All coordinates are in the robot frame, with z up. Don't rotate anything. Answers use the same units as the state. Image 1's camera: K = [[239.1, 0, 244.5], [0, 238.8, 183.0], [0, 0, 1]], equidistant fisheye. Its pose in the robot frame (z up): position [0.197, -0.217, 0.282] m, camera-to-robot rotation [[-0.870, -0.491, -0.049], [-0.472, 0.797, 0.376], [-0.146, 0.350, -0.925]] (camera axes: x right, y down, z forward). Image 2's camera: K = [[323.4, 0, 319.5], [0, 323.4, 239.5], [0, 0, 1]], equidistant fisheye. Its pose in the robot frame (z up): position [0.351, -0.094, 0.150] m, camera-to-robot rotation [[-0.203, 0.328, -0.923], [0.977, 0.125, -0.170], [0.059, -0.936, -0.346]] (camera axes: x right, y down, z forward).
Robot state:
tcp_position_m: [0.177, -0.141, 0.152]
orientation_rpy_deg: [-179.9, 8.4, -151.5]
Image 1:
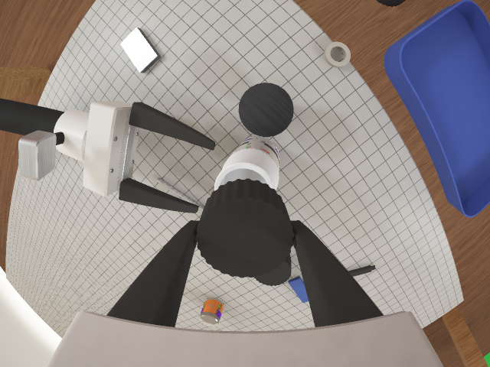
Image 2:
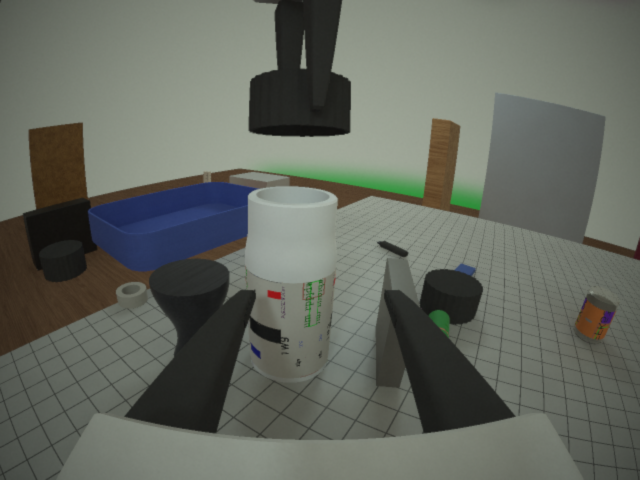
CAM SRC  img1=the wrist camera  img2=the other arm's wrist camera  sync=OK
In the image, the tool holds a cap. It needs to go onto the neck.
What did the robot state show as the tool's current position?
[0.177, -0.141, 0.152]
